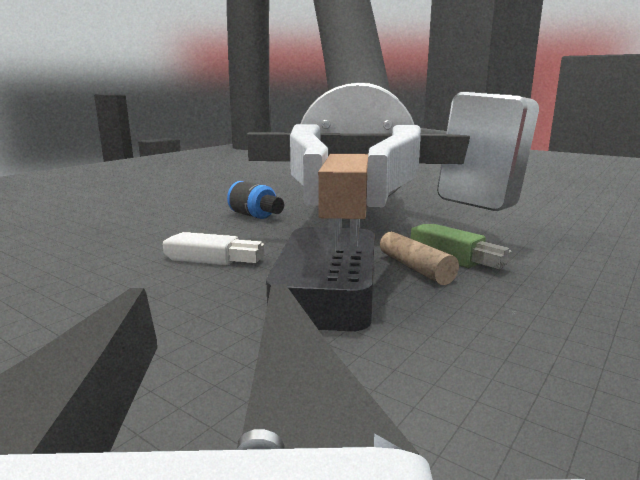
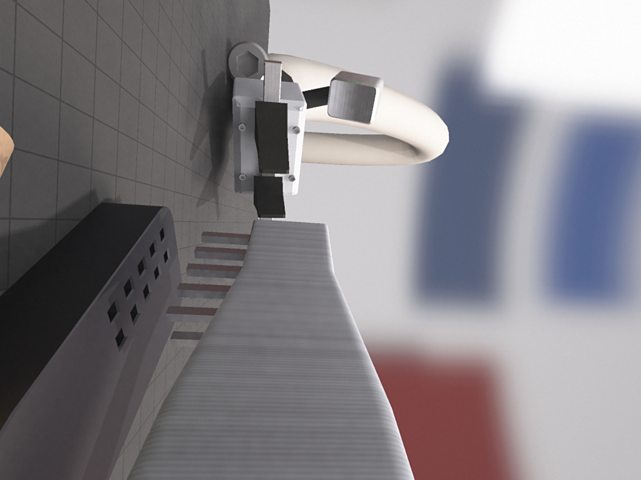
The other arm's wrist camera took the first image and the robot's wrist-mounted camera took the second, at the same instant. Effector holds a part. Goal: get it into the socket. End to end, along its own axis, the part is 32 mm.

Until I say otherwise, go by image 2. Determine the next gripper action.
It's lined up and straight, so guide it straight in.
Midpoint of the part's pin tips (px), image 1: [345, 239]
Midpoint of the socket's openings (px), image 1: [345, 264]
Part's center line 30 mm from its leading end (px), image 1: [346, 166]
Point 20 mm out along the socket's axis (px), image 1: [346, 218]
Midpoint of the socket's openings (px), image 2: [145, 280]
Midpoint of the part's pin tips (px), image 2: [189, 281]
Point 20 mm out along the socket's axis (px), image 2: [222, 283]
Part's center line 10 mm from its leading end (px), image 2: [227, 283]
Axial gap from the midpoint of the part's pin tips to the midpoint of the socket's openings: 11 mm
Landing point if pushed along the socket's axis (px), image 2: [145, 279]
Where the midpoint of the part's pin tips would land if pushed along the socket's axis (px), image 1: [345, 264]
